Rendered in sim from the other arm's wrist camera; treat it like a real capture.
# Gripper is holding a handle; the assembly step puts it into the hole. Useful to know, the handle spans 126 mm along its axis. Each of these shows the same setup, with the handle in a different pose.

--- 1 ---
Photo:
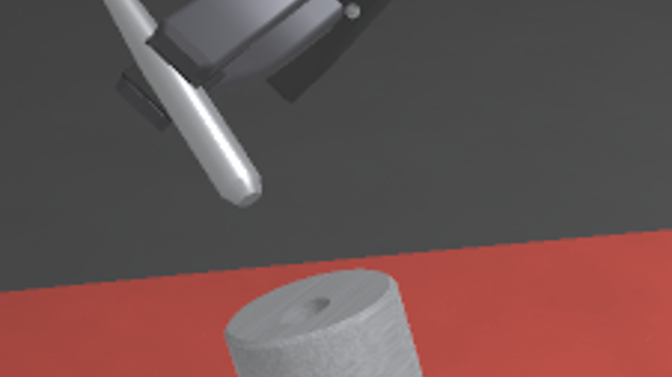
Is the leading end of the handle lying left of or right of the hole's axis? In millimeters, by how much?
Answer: Left, 4.4 mm
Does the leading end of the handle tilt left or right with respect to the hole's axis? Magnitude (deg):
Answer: Right, 14 deg
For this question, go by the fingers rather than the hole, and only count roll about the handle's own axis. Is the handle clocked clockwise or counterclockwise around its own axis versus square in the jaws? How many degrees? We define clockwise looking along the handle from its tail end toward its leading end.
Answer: Counterclockwise, 28 deg
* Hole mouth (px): (304, 310)
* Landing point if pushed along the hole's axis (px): (283, 304)
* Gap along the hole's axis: 27.7 mm

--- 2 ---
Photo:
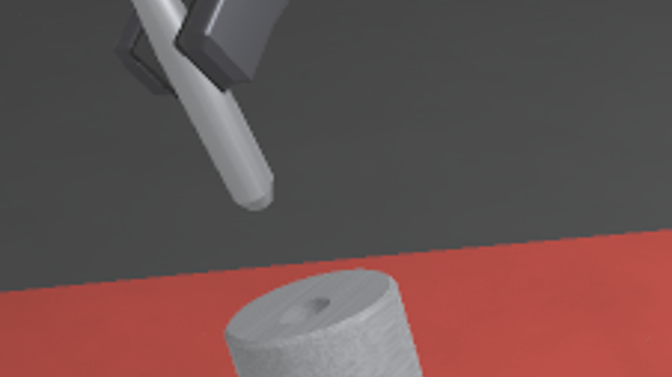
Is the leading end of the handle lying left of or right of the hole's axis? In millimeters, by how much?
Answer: Left, 2.0 mm
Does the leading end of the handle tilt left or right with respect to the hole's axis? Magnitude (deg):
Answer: Right, 9 deg
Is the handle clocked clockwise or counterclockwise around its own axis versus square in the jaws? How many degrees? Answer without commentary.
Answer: Counterclockwise, 31 deg
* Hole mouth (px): (304, 310)
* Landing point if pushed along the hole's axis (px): (297, 316)
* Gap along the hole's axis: 29.2 mm
